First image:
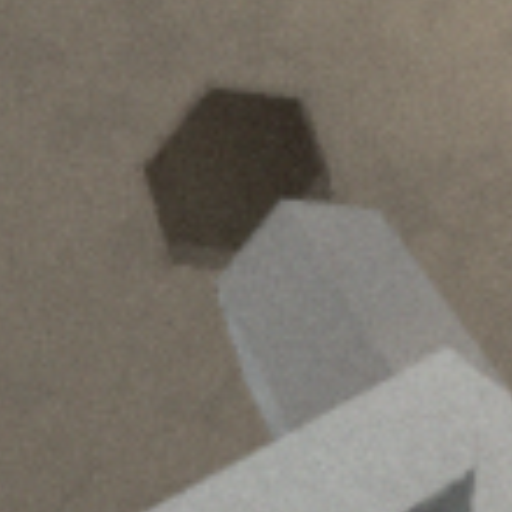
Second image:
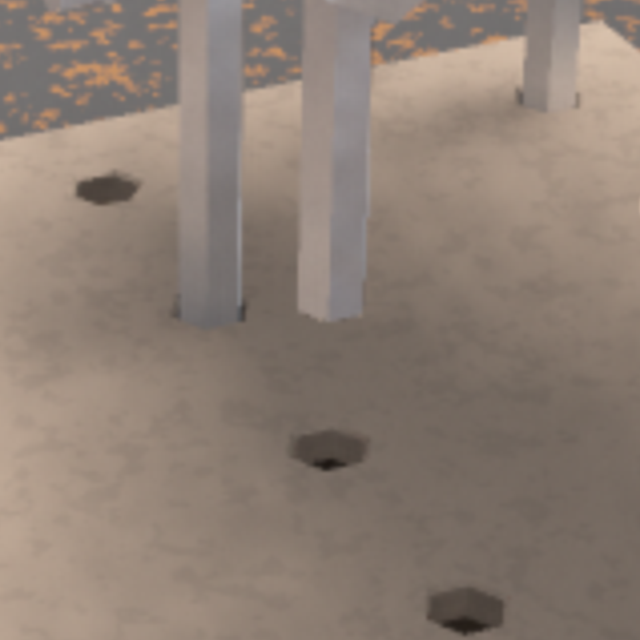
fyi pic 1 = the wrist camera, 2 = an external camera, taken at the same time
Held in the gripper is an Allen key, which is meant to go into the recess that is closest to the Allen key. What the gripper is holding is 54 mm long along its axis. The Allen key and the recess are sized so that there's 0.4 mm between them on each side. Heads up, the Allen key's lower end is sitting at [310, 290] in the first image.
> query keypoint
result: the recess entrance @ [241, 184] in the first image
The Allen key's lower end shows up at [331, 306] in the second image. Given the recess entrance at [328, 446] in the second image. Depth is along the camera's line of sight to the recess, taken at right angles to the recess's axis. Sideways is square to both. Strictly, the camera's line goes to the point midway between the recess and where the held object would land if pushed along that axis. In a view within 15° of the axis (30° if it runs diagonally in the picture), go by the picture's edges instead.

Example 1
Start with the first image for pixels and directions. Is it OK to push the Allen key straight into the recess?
Yes. It's lined up and straight, so guide it straight in.

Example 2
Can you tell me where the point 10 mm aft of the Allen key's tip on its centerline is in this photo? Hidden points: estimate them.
[360, 373]

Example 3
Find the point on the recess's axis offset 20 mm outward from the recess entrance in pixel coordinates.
[324, 323]

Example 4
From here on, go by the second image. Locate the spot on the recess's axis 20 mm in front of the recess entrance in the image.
[333, 273]

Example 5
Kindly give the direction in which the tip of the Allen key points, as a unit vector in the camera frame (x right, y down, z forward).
[0.03, 0.86, 0.51]

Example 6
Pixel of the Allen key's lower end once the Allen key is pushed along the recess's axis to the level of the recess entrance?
[327, 446]

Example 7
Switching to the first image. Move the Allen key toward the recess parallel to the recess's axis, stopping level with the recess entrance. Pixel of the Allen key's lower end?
[244, 180]

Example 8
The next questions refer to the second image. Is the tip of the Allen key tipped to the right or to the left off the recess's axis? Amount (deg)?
0°
